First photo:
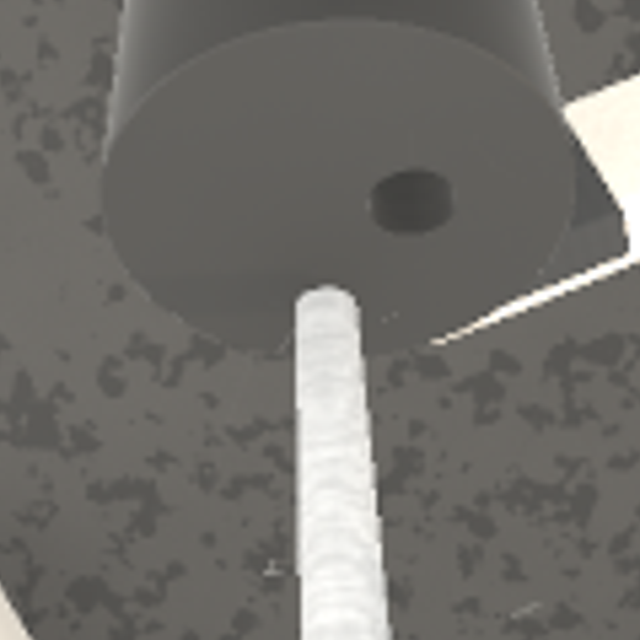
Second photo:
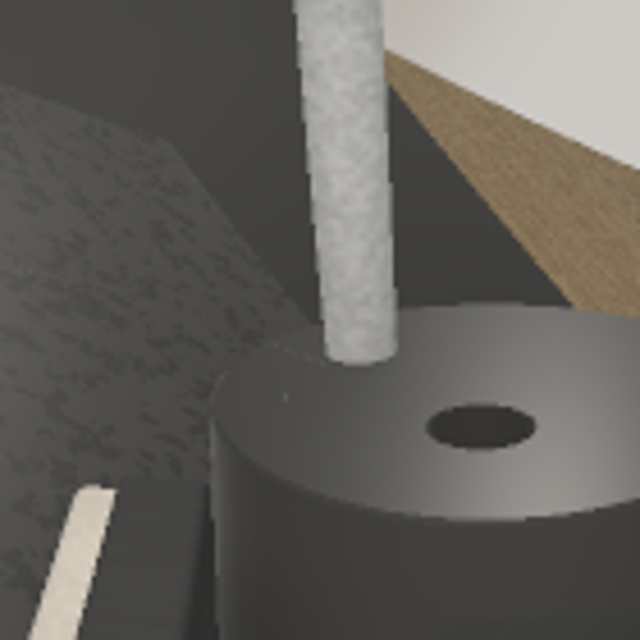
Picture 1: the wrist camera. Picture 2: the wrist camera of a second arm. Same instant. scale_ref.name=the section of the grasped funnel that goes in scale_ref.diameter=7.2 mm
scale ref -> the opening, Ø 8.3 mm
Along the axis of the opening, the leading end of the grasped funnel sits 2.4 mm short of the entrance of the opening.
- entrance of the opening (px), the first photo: (412, 202)
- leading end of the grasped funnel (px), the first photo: (325, 307)
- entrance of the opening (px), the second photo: (481, 426)
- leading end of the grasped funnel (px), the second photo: (361, 350)
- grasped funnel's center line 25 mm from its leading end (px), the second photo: (342, 62)
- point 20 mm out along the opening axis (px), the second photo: (485, 181)
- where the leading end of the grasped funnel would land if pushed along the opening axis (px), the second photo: (361, 375)
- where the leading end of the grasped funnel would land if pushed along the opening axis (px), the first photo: (325, 289)
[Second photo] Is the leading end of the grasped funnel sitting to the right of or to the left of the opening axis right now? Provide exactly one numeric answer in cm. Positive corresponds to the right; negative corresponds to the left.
-0.93
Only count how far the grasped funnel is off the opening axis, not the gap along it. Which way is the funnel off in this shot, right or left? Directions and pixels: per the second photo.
It's off to the left.
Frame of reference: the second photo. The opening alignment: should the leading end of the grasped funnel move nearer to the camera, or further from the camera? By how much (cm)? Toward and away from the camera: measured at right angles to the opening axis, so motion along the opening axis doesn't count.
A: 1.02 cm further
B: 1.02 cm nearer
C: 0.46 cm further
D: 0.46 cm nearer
B
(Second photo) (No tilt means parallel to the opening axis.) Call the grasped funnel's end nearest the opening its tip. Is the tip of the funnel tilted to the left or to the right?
The tip is tilted to the right.
